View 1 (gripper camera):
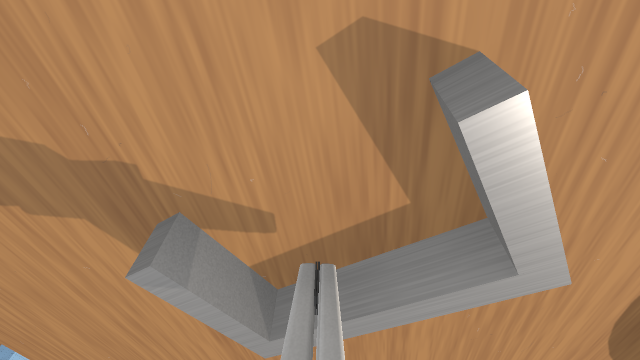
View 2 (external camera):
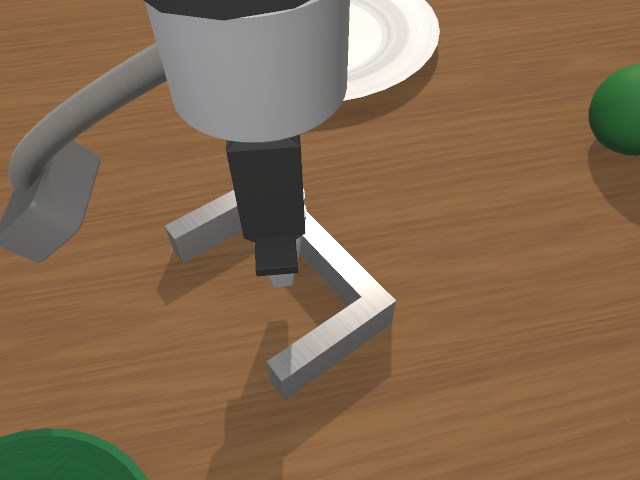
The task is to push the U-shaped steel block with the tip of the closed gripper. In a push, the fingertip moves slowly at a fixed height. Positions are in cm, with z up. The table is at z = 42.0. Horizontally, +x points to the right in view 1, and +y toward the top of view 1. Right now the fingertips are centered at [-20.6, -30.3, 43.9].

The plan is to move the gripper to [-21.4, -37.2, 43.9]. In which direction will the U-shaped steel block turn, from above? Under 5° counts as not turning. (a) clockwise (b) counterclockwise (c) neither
b
